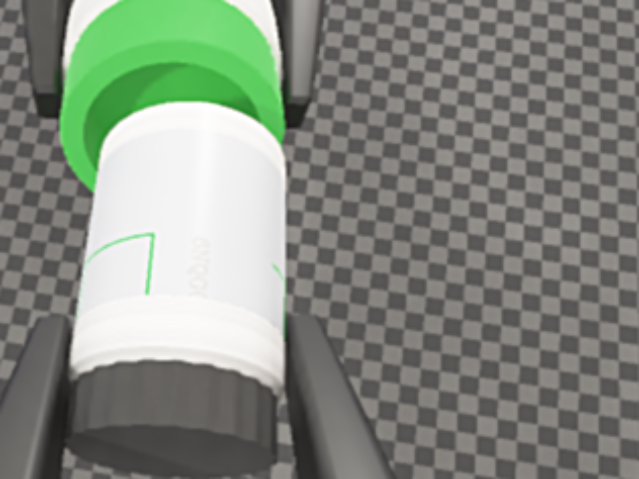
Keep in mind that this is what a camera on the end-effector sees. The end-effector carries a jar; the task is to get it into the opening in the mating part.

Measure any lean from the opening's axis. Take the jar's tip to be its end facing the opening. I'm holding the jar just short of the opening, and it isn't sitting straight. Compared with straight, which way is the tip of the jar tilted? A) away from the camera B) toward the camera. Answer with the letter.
B
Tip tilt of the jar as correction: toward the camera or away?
As correction, the tip should be tilted 9° away from the camera.
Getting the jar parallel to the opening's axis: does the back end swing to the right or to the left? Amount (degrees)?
5° right
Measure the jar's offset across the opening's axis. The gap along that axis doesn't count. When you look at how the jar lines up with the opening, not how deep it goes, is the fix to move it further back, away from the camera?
Yes
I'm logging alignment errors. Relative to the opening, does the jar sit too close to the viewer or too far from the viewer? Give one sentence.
It sits too close to the viewer.
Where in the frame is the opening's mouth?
[172, 141]
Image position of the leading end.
[192, 163]
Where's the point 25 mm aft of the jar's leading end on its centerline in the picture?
[185, 251]
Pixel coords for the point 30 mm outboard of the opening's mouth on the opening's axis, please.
[172, 229]
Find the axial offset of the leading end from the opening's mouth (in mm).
10.3
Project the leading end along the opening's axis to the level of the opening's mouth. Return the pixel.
[191, 135]
